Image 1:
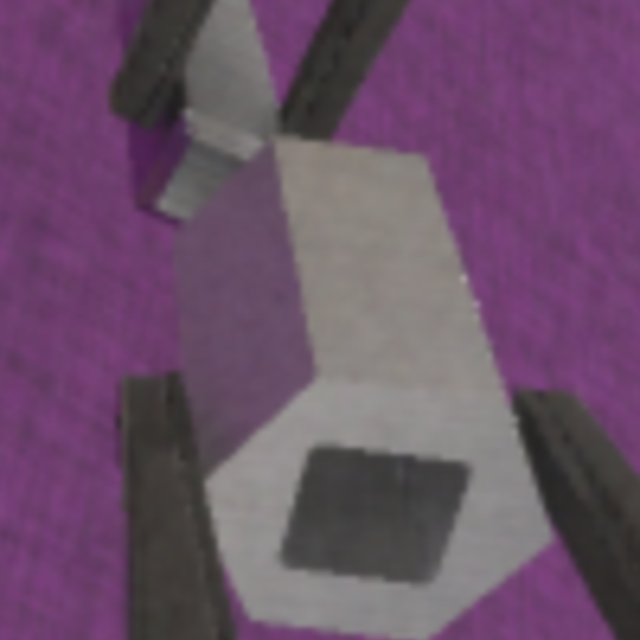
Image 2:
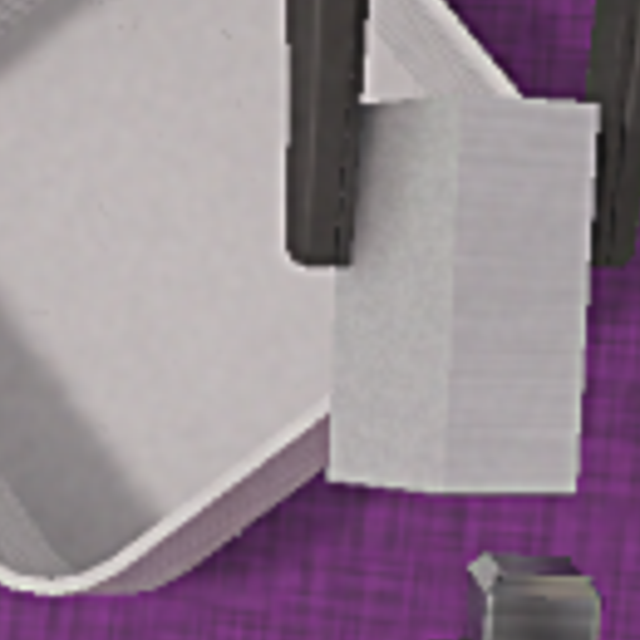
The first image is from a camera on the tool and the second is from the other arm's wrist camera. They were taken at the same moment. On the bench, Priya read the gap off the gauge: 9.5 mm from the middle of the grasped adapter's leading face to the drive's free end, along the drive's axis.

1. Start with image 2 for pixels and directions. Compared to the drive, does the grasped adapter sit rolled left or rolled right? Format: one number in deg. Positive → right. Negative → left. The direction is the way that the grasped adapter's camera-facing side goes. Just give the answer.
16.5

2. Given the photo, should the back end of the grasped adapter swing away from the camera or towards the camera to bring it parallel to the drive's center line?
Towards

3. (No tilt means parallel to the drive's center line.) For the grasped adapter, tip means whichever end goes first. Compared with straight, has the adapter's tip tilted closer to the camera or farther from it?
Closer to the camera.

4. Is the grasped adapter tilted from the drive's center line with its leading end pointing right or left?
Right

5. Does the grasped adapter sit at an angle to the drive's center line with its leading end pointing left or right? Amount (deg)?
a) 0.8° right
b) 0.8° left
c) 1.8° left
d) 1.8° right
d

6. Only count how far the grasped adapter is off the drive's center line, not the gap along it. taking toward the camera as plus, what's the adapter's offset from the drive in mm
+4 mm

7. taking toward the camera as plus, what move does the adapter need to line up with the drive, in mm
-4 mm

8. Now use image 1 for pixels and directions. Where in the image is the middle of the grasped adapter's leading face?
(318, 255)

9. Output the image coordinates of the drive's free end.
(213, 189)

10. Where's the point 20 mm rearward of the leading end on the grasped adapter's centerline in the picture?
(344, 377)

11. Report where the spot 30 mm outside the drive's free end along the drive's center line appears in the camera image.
(240, 342)

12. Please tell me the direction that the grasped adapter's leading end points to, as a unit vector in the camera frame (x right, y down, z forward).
[0.04, -0.51, 0.86]

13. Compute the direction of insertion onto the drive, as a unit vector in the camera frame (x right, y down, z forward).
[0.03, -0.45, 0.89]

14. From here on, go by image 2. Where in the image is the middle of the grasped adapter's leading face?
(455, 480)

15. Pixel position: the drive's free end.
(534, 564)

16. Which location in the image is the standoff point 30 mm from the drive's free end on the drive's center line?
(558, 292)

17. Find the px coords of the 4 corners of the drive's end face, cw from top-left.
(479, 551), (570, 555), (593, 579), (496, 574)

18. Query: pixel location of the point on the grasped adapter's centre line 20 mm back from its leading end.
(463, 294)

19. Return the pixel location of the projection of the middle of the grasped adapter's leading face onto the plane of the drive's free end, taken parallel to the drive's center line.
(448, 565)

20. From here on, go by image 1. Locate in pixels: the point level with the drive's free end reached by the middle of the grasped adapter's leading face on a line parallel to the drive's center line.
(306, 211)

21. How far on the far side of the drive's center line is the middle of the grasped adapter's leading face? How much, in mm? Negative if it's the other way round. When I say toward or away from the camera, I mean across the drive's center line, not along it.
5
